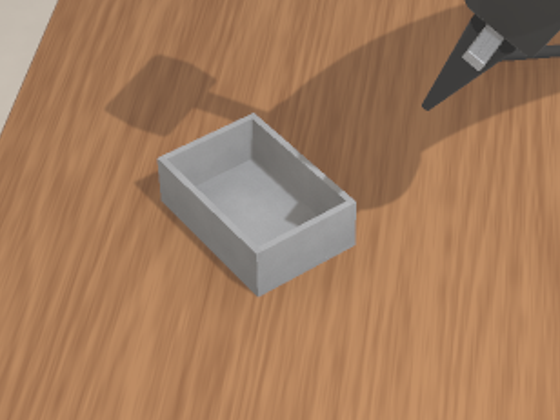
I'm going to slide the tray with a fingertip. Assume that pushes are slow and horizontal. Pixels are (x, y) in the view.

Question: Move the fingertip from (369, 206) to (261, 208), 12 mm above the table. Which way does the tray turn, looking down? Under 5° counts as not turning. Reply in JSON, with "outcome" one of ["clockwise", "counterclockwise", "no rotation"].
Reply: {"outcome": "clockwise"}
